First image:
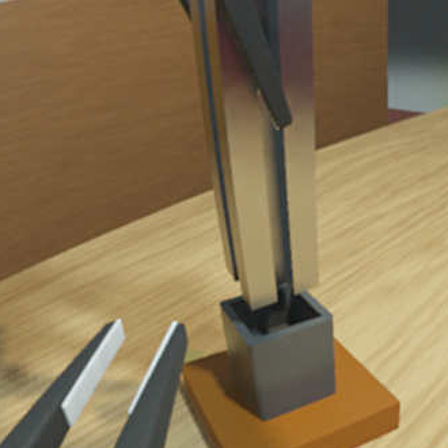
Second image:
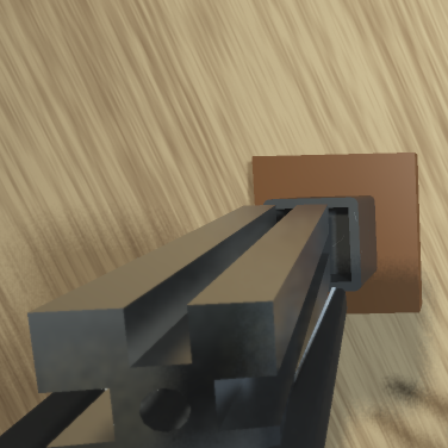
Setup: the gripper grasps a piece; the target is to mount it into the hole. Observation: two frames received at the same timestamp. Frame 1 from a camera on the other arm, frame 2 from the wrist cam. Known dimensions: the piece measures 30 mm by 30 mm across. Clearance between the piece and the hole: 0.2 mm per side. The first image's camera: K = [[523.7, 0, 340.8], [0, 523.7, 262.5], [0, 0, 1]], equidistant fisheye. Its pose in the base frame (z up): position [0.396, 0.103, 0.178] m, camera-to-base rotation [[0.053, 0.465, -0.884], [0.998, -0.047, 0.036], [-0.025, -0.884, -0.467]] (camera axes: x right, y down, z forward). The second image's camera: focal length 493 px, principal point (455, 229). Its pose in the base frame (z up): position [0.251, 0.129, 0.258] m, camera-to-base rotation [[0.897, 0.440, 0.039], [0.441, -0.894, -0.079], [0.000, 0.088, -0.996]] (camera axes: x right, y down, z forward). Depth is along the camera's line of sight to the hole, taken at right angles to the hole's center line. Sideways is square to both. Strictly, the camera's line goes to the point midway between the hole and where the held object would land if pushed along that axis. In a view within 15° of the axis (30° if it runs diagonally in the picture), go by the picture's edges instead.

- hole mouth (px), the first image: (274, 309)
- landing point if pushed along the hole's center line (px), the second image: (299, 240)
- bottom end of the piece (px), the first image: (271, 276)
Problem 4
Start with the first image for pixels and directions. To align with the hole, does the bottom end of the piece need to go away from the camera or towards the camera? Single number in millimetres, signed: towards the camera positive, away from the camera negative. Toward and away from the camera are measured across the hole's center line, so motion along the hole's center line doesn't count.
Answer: 5.7
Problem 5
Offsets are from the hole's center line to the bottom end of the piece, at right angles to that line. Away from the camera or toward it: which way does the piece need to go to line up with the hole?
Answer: toward
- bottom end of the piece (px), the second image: (288, 244)
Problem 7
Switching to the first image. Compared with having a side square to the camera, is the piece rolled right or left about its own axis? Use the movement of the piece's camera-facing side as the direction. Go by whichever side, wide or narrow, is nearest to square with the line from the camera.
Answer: right
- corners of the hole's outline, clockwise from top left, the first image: (228, 303), (290, 284), (322, 315), (254, 338)
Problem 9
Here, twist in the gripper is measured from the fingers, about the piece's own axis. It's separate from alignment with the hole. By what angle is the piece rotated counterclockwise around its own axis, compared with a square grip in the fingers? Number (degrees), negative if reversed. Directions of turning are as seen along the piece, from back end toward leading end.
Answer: -0.4
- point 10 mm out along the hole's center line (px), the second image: (305, 248)
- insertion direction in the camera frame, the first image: [0.02, 0.88, 0.47]
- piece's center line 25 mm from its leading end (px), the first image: (266, 228)
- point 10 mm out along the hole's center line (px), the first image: (271, 289)
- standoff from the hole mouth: 13.0 mm
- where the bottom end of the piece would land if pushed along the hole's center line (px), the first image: (273, 302)
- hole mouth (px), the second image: (312, 245)
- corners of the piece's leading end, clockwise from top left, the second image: (244, 205), (327, 204), (330, 280), (248, 284)
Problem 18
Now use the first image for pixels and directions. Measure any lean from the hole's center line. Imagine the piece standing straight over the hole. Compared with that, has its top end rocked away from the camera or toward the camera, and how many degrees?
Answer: Toward the camera, 11.7 degrees.
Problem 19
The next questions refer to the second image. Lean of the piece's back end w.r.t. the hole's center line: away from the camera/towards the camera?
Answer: towards
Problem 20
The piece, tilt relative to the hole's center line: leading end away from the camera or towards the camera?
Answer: away
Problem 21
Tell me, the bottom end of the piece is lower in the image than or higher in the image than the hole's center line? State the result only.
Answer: higher
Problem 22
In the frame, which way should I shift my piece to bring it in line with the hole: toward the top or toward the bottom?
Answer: bottom
